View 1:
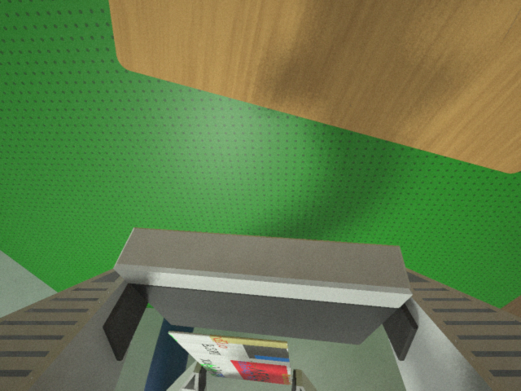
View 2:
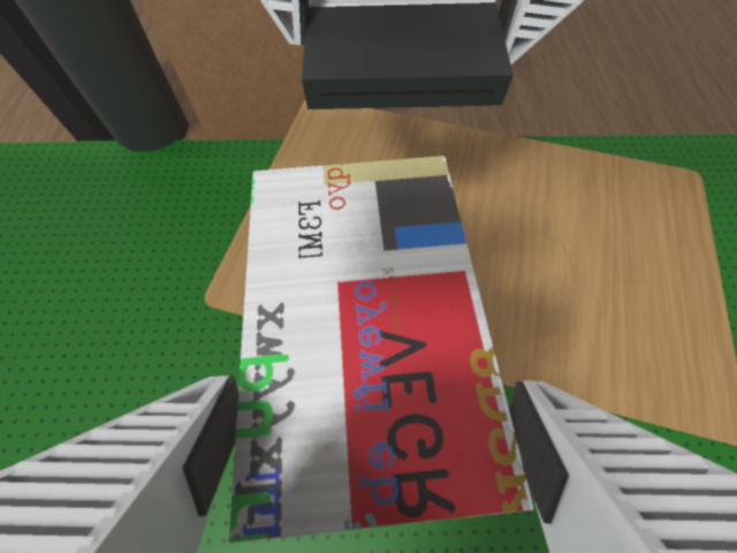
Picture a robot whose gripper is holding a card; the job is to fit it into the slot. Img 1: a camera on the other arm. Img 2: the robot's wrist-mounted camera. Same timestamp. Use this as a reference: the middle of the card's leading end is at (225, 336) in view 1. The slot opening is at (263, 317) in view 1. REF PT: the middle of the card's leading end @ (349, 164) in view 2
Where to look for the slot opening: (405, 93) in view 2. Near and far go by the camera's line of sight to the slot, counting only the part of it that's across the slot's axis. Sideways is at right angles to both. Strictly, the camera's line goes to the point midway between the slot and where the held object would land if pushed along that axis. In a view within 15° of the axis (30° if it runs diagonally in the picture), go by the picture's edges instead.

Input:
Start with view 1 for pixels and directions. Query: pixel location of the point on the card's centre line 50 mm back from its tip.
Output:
(243, 366)

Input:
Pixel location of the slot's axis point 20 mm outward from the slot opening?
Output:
(265, 332)

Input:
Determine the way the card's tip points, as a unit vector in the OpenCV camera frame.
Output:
[-0.11, -0.71, -0.70]

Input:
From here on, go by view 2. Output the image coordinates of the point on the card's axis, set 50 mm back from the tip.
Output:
(365, 332)

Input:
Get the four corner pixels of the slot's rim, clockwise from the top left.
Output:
(322, 93), (490, 89), (488, 93), (323, 97)

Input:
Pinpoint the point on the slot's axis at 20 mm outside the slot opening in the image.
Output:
(409, 142)

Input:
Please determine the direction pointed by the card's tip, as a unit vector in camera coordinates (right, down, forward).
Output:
[-0.09, -0.88, 0.46]

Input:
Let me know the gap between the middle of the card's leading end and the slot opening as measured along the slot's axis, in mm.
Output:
29 mm

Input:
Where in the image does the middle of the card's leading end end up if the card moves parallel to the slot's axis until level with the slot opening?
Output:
(350, 90)

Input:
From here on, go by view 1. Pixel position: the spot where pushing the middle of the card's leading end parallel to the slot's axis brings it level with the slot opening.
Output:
(214, 316)

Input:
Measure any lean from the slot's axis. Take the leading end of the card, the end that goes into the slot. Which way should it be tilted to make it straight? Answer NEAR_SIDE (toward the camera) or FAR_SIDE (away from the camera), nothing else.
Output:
NEAR_SIDE

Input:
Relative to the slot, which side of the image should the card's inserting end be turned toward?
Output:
Right

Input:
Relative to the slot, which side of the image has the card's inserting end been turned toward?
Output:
Left

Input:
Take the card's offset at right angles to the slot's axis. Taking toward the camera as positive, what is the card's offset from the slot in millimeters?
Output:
-7 mm

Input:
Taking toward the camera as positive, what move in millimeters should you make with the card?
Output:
7 mm

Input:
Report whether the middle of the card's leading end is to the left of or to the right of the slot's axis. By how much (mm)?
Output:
Left, 16 mm
